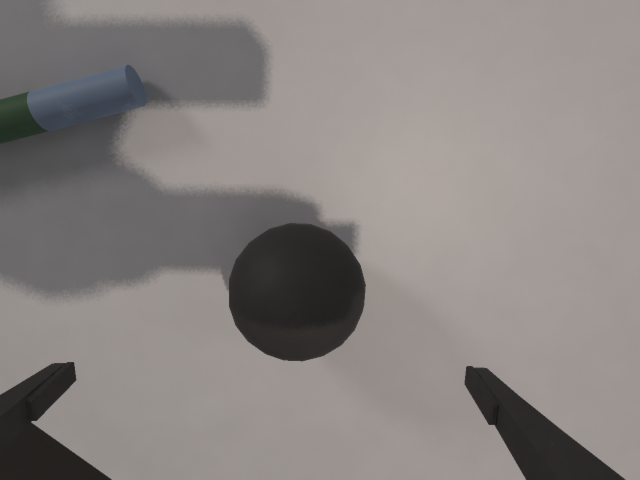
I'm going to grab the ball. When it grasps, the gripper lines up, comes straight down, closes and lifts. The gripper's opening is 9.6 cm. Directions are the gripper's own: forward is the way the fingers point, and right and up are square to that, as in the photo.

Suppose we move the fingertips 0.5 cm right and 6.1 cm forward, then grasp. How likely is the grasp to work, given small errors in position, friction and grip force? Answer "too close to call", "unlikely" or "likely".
likely
